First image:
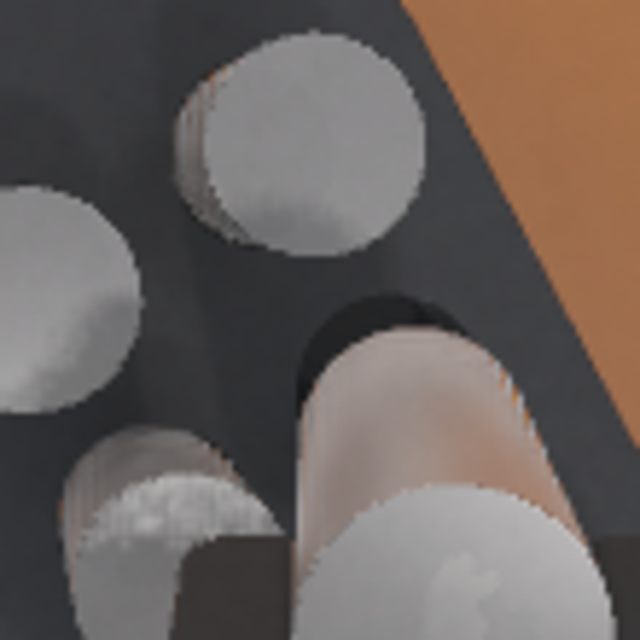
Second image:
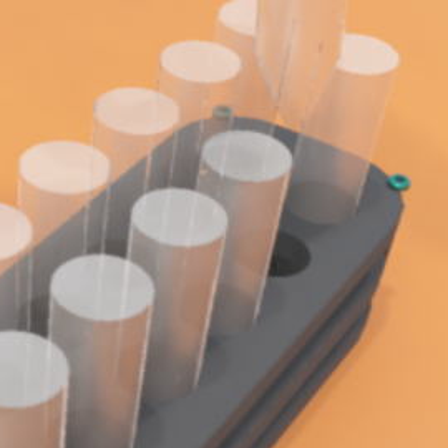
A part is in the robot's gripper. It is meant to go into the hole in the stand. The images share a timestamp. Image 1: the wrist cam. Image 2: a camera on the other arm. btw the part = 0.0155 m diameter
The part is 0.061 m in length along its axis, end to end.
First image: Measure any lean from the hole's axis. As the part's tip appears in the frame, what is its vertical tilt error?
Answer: Tip tilted up

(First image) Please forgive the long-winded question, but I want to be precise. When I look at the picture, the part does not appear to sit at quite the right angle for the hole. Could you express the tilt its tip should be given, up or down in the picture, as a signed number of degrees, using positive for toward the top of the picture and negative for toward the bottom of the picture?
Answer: -6°

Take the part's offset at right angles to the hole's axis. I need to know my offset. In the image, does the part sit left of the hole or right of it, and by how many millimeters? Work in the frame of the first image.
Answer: Left of it, 3.1 mm

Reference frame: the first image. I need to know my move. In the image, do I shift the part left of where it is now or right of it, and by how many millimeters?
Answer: Right of it, 3.1 mm

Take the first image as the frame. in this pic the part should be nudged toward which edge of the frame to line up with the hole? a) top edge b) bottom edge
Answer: b

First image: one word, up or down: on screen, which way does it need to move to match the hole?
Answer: down

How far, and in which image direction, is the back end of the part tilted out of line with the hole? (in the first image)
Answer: 7° to the left

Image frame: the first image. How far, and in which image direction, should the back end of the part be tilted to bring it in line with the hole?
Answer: 7° to the right
